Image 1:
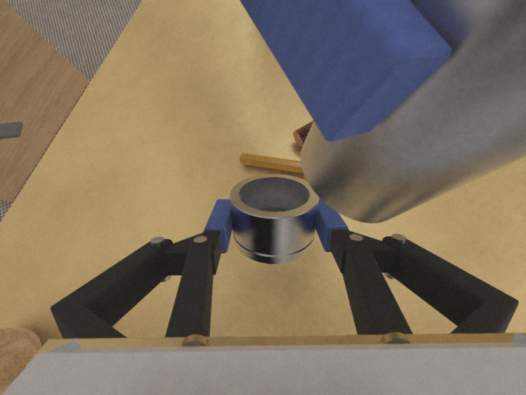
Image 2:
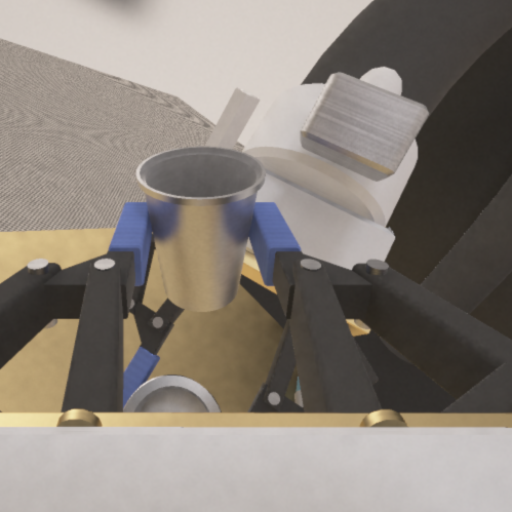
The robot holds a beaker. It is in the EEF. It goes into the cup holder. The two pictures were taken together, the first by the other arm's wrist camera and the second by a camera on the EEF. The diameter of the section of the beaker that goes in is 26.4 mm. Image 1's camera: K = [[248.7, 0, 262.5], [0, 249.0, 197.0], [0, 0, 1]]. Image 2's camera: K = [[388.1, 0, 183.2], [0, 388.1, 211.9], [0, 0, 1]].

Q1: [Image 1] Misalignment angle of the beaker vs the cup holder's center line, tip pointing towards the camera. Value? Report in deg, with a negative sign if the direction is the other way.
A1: -24
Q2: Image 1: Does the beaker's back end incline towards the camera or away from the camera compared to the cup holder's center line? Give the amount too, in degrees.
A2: Towards, 24°
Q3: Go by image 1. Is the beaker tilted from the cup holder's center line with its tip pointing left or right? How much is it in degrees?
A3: Left, 22°
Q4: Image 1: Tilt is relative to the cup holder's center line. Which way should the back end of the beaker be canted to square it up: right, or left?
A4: It should be canted left.
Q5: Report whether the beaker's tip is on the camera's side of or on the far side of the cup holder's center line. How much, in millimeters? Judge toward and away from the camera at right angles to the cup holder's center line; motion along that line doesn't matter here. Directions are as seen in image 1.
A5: Camera's side, 42.2 mm
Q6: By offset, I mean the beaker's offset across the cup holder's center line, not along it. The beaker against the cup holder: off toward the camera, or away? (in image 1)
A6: toward the camera
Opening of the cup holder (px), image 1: (274, 192)
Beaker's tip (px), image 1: (352, 172)
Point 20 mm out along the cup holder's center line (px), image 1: (274, 150)
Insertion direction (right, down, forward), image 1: [0.01, 0.86, 0.50]
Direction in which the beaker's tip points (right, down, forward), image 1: [-0.29, 0.51, 0.81]
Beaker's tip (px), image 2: (201, 285)
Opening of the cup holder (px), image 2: (171, 432)
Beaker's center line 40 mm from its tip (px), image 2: (200, 184)
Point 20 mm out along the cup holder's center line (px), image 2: (169, 435)
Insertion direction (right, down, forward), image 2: [0.01, 0.47, 0.88]
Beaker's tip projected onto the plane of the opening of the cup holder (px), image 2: (199, 306)
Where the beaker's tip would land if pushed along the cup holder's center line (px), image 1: (334, 266)
